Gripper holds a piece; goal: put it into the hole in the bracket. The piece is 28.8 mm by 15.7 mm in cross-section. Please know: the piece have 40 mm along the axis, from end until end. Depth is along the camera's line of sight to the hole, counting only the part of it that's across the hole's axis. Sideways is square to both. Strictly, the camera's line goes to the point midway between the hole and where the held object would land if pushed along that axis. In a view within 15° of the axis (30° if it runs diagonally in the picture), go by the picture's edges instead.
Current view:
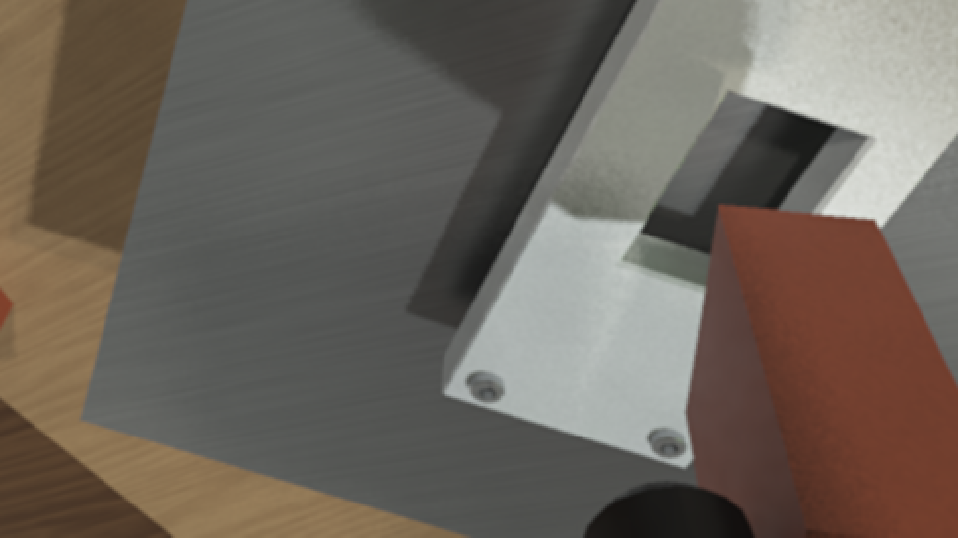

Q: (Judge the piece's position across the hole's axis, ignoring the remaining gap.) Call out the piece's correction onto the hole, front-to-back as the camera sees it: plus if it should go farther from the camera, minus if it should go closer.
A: +4 mm

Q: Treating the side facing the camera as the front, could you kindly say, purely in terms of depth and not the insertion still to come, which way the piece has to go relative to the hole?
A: Toward the back

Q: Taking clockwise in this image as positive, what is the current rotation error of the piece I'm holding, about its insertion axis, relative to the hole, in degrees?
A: -18°

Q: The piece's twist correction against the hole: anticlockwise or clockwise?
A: The twist correction is clockwise.

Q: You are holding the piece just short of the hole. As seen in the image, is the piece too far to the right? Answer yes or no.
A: Yes

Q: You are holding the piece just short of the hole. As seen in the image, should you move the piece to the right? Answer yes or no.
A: No

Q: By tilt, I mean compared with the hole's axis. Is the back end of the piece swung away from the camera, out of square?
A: No

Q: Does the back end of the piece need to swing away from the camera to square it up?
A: Yes

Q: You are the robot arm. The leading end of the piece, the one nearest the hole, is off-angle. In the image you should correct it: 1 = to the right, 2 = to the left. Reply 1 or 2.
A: 1

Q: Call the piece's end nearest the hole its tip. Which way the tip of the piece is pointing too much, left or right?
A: It points too much to the left.
